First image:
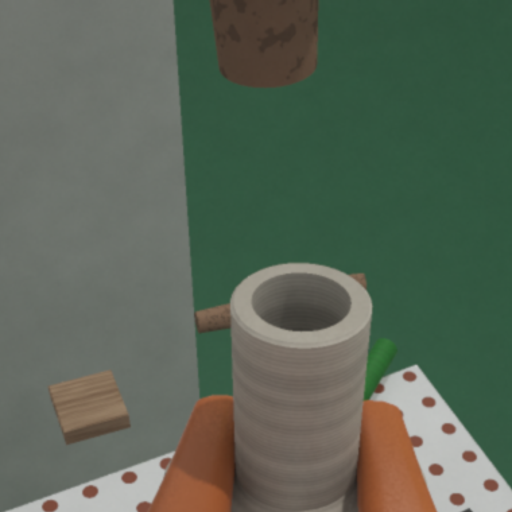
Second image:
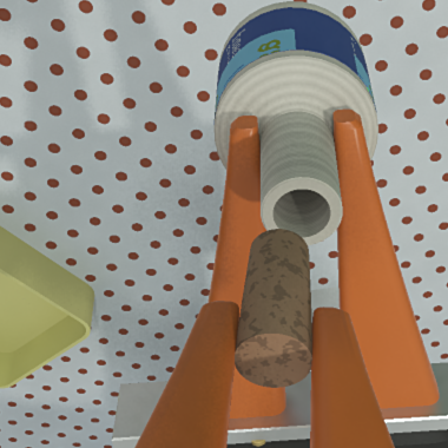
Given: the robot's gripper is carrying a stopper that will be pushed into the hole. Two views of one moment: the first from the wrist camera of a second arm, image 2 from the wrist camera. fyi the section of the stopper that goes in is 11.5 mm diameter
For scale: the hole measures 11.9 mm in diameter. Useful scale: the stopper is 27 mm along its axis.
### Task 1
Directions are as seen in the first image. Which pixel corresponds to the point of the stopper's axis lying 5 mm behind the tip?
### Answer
(265, 16)
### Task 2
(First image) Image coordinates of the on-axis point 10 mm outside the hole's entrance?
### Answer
(303, 226)
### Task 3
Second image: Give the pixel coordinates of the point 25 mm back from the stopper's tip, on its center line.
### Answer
(273, 353)
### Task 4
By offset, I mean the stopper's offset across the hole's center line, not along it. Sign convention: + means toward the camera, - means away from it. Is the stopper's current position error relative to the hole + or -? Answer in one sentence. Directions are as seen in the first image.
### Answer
The error is -.
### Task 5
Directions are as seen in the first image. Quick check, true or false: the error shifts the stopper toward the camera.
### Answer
False
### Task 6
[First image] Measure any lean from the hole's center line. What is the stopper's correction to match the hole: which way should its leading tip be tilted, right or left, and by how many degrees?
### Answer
Left, 3 degrees
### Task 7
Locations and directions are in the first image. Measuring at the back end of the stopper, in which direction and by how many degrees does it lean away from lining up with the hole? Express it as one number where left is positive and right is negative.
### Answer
+3°
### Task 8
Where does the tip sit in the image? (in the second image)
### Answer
(279, 252)
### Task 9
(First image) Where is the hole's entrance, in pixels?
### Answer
(301, 301)
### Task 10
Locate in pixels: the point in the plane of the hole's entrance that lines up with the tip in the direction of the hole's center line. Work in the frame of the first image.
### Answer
(267, 259)
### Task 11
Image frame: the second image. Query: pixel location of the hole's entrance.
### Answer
(301, 213)
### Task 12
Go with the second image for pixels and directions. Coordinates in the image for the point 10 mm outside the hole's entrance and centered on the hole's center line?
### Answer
(303, 242)
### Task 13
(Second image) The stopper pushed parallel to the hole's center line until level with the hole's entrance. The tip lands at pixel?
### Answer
(277, 179)
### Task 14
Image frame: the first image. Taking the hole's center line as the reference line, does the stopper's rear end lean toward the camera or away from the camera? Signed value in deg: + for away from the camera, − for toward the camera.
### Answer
-2
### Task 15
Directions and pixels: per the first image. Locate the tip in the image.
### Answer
(268, 64)
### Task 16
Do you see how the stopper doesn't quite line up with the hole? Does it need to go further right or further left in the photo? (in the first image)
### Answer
It needs to go further right.
